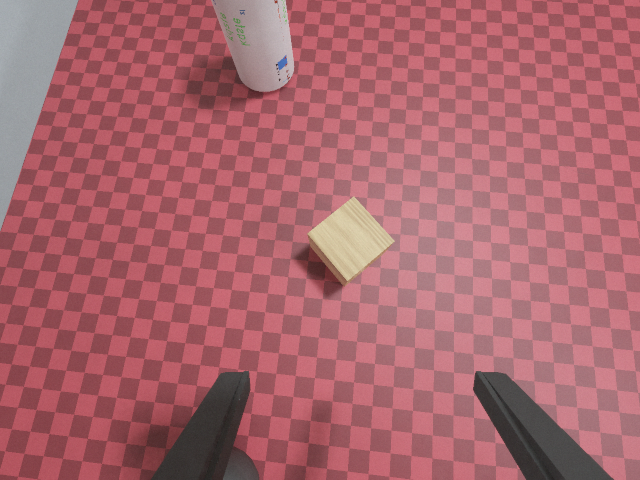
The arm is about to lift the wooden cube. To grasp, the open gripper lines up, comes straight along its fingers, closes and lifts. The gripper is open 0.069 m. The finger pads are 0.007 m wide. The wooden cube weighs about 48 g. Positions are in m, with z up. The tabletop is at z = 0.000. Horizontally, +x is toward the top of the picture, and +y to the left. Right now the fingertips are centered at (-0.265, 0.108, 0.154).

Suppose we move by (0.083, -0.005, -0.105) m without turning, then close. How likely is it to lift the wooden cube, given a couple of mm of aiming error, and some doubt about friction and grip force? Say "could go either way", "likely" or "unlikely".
unlikely

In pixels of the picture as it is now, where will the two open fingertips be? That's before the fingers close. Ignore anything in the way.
(299, 220) and (400, 219)
